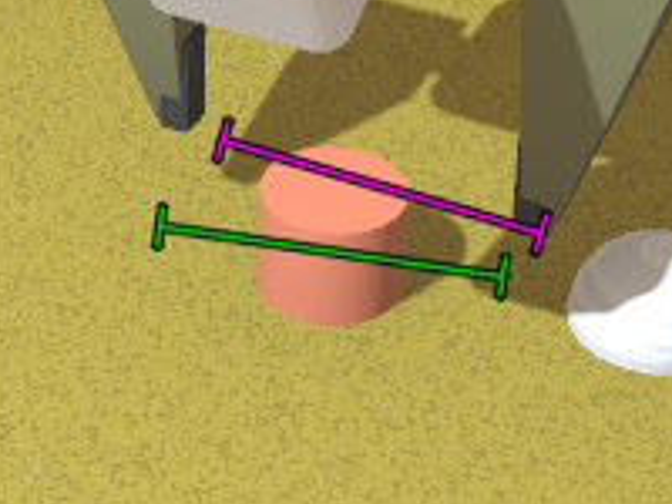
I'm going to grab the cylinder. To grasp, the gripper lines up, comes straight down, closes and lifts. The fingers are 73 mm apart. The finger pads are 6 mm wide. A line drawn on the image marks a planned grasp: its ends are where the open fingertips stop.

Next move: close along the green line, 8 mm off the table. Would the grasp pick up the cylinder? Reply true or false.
true
